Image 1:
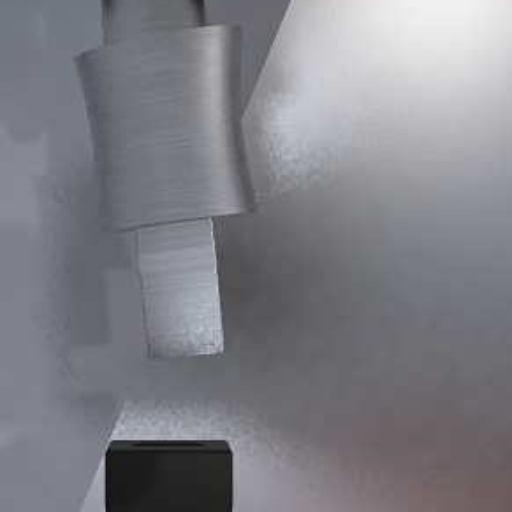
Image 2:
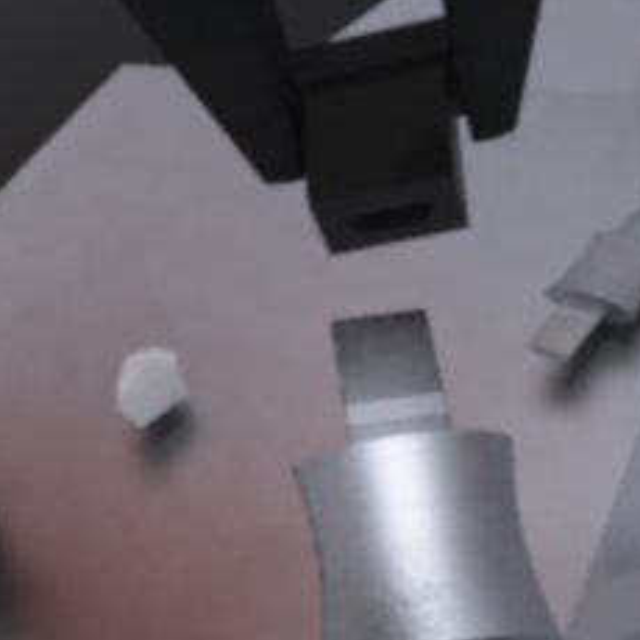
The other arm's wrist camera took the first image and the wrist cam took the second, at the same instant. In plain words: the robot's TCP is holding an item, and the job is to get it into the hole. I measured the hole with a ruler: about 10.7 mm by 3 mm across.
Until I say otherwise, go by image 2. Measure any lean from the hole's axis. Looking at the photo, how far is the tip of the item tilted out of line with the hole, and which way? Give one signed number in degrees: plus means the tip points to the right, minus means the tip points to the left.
-6°
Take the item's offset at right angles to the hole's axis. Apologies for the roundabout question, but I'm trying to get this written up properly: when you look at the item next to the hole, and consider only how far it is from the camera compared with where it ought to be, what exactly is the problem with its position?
It's too far from the camera
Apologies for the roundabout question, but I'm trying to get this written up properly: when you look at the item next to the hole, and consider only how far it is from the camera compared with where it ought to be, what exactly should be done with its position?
Move it closer to the camera
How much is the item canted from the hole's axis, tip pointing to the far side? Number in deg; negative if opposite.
2
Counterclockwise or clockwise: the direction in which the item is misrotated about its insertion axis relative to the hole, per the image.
clockwise
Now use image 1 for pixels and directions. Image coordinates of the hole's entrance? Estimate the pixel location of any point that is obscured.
[168, 444]
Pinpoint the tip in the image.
[188, 355]
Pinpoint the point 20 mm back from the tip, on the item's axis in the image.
[172, 204]
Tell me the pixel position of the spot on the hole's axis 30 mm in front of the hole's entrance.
[168, 214]
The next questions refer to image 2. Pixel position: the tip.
[378, 322]
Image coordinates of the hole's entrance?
[390, 218]
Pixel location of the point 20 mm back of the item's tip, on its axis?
[407, 475]
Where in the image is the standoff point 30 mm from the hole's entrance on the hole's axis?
[406, 448]
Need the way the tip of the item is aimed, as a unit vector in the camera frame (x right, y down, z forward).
[-0.18, -0.85, 0.50]
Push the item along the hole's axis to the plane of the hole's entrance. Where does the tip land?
[373, 239]
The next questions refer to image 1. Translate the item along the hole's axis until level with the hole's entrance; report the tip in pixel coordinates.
[188, 441]
